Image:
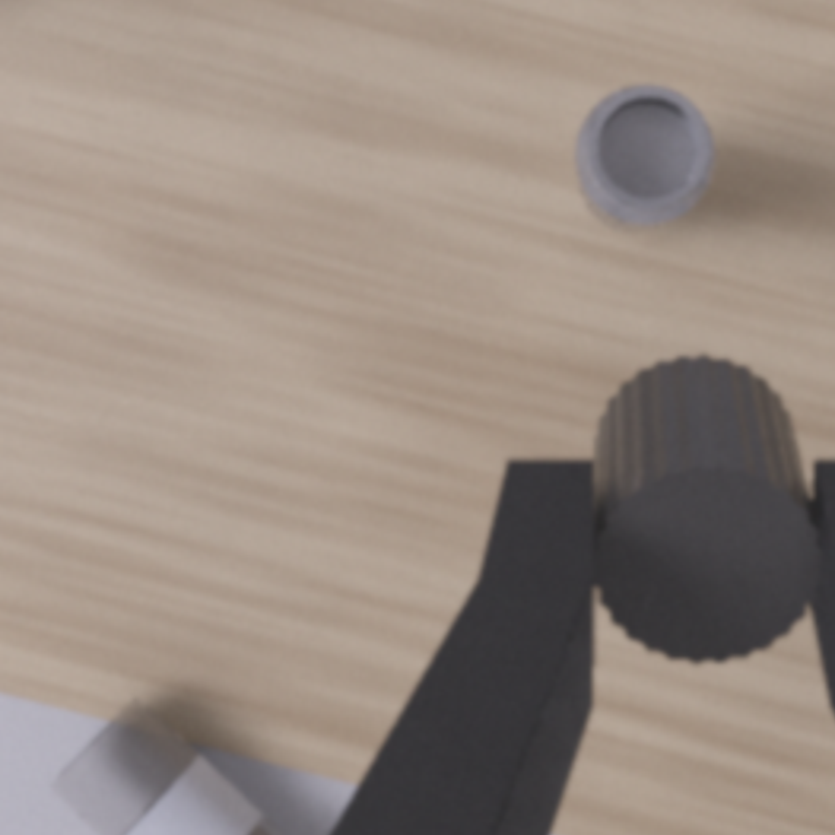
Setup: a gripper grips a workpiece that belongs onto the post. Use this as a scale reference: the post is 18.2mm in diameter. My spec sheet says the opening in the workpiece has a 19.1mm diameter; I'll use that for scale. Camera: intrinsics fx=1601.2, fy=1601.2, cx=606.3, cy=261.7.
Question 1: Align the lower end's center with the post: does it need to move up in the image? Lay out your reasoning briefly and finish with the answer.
Lower end at (694, 445), post at (649, 147)
Gap along the axis ≈ 37.6 mm
Pushed straight on, it lands at (677, 415)
Its miss has a component of 268.1 px down in the image
Scale that way ≈ 6.89 px/mm
Offset = 268.1 / 6.89 = 38.9 mm
=> Yes

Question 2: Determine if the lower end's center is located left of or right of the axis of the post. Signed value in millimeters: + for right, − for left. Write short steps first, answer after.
Lower end at (694, 445), post at (649, 147)
Gap along the axis ≈ 37.6 mm
Pushed straight on, it lands at (677, 415)
Its miss has a component of 28.7 px right
Scale that way ≈ 6.89 px/mm
Offset = 28.7 / 6.89 = 4.2 mm
=> +4.2

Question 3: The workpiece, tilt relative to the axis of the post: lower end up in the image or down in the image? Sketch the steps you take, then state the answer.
Lower end at (694, 445)
20 mm back along its center line: (703, 531)
If it were straight, that would be at (706, 467)
The difference has a component of 66.7 px down in the image
At about 9.12 px/mm, that's 66.7 / 9.12 = 7.3 mm
Its rear end leans asin(7.3 / 20) = 21° that way, so its lower end points up in the image
=> Up

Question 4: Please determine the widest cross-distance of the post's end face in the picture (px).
125 px

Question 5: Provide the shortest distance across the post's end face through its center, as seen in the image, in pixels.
124 px

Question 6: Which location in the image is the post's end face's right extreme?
(711, 147)

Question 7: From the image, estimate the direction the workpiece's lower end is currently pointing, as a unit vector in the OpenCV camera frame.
[0.00, -0.37, 0.93]

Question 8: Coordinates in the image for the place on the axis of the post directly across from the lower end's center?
(660, 125)

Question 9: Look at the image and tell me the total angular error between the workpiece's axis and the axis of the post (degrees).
21°
